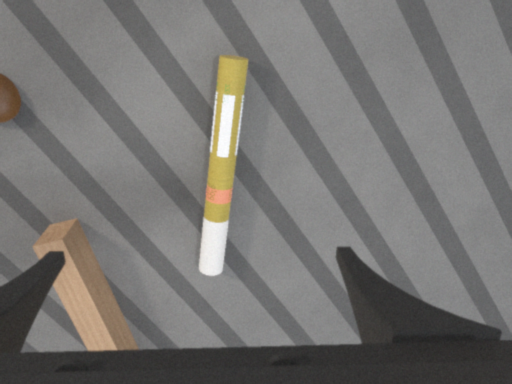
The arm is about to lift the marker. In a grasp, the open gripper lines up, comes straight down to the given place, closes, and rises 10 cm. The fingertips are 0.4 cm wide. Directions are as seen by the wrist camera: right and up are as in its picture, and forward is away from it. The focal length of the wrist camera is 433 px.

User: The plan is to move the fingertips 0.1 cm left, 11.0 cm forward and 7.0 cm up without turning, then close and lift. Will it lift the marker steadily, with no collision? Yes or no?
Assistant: No

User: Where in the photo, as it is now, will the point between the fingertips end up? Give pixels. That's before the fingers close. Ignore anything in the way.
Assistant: (226, 92)

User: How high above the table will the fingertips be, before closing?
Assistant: 2.7 cm

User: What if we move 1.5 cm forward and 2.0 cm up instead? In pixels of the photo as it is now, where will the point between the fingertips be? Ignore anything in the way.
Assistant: (208, 183)

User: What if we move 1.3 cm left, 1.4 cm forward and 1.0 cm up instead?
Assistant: (164, 214)

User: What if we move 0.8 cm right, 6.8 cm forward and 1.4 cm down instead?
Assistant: (241, 264)

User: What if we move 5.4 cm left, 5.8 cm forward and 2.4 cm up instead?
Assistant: (87, 173)

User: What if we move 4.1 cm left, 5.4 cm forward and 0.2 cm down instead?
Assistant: (115, 238)

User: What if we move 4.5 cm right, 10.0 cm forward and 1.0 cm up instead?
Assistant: (315, 206)
